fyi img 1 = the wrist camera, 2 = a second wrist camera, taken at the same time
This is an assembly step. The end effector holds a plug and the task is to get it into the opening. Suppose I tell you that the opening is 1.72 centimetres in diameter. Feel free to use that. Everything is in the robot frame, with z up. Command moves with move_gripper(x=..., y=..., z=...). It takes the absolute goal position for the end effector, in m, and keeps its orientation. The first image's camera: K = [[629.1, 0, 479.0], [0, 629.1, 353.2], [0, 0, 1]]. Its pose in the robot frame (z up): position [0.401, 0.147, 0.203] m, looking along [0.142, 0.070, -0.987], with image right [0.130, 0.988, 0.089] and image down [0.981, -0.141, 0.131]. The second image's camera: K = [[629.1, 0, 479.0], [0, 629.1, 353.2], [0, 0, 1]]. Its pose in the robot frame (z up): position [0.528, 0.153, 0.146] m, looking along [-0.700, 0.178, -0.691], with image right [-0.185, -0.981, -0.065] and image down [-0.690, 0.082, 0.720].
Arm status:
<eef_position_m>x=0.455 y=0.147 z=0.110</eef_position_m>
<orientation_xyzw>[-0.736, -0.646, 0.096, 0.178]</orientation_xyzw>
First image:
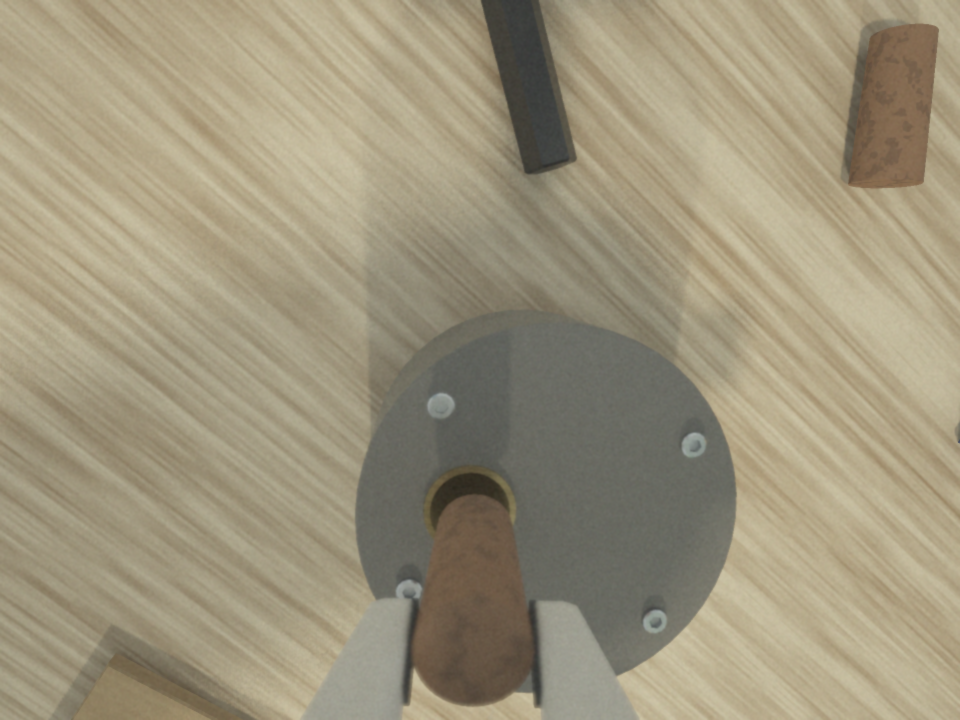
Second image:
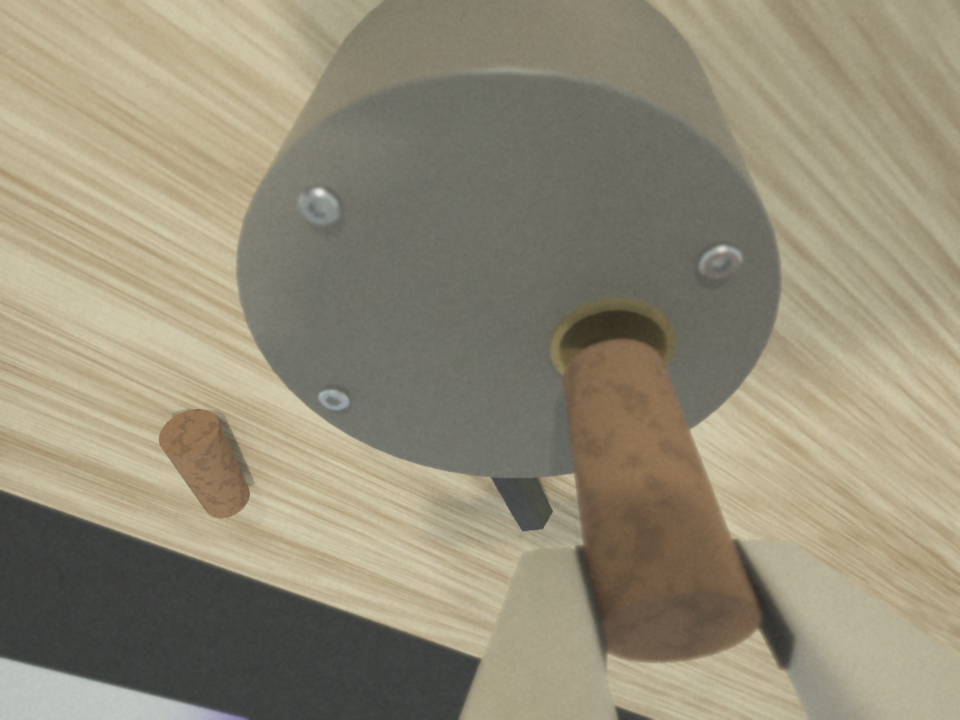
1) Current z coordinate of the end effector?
0.110
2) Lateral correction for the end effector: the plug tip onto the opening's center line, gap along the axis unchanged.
move_gripper(x=0.454, y=0.147, z=0.110)
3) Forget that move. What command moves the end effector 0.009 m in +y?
move_gripper(x=0.455, y=0.156, z=0.110)
